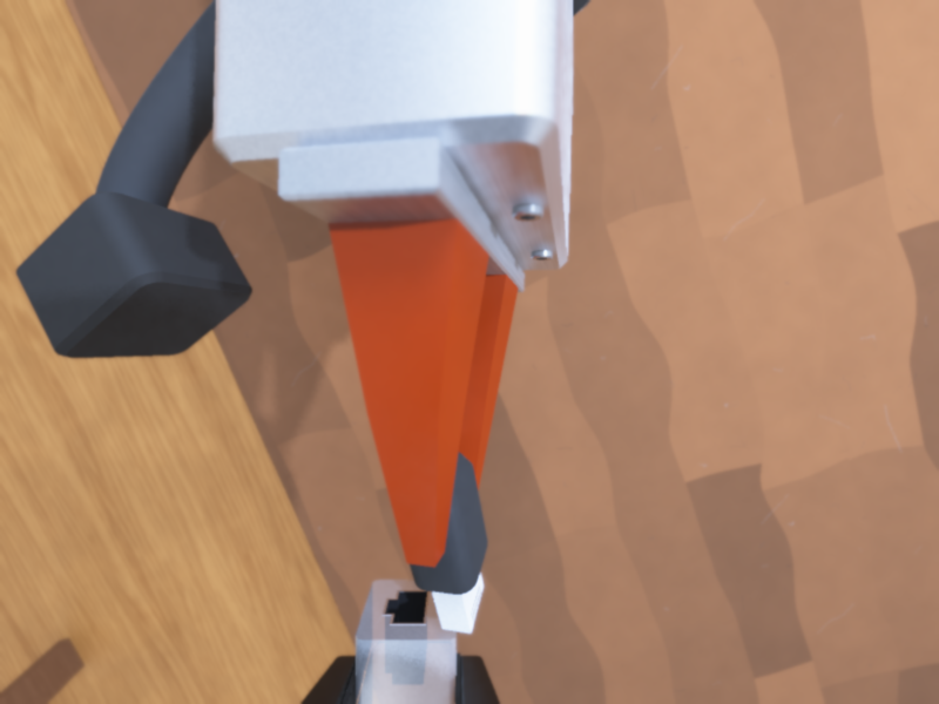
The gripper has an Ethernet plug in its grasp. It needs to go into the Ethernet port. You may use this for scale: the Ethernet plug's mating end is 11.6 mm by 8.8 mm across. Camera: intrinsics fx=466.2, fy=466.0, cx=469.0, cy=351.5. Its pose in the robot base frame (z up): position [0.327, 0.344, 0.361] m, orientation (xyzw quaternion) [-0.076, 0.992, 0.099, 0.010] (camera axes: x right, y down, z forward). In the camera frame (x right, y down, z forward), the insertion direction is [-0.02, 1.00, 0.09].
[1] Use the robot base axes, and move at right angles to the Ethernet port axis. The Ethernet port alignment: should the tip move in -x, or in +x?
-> +x

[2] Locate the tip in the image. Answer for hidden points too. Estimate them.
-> (463, 607)

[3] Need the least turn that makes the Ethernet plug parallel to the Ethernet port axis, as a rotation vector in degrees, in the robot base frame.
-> [20, 4, -9]

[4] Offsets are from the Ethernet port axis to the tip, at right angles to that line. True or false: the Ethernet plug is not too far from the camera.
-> True

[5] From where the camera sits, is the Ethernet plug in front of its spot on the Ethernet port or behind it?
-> in front

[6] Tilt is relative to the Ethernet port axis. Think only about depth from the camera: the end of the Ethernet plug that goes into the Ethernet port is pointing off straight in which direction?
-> Away from the camera

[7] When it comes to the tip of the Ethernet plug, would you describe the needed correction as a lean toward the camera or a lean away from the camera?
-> Toward

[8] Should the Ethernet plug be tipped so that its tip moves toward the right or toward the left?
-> Its tip should move toward the left.

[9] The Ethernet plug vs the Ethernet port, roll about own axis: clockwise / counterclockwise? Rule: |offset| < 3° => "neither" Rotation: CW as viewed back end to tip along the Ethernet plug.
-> Clockwise

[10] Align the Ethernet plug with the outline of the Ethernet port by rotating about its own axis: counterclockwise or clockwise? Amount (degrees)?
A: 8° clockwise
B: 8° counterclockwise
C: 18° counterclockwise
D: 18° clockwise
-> C

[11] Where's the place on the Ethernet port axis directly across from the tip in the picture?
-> (410, 591)

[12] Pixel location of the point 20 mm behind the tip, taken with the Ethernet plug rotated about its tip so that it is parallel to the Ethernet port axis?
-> (465, 523)

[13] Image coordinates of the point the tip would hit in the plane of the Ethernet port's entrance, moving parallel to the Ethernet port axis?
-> (463, 623)

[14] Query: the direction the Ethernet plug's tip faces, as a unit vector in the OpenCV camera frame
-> [0.16, 0.89, 0.42]

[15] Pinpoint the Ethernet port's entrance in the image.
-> (410, 606)

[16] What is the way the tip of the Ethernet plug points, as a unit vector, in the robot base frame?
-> [-0.29, 0.93, -0.24]

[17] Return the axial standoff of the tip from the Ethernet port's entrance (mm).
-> 4.0 mm
